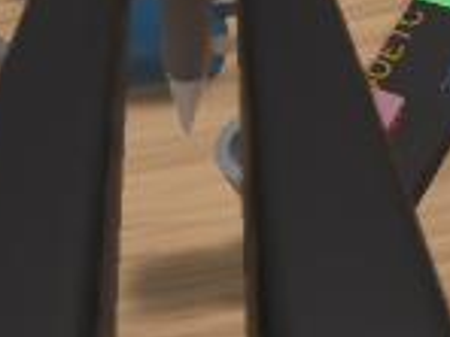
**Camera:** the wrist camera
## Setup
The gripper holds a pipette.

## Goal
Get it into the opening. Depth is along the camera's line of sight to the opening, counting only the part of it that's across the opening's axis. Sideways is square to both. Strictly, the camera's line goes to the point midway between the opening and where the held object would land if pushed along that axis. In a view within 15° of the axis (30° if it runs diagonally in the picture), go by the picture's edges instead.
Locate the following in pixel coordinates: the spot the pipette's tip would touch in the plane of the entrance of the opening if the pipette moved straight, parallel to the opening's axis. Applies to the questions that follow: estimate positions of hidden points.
[226, 183]
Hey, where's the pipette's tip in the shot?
[187, 129]
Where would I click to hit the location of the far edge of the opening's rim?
[241, 127]
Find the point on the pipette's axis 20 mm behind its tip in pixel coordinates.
[186, 58]
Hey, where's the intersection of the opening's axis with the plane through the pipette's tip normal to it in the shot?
[217, 88]
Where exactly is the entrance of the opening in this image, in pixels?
[253, 144]
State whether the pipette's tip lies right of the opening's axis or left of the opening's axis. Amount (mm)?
8 mm left
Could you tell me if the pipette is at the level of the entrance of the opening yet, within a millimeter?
no
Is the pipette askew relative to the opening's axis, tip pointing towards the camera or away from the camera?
away
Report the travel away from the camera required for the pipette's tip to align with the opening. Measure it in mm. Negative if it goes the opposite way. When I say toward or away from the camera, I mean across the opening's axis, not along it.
4
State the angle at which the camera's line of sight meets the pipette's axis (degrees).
33
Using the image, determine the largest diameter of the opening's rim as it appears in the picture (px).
54
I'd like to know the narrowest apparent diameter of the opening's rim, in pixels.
43
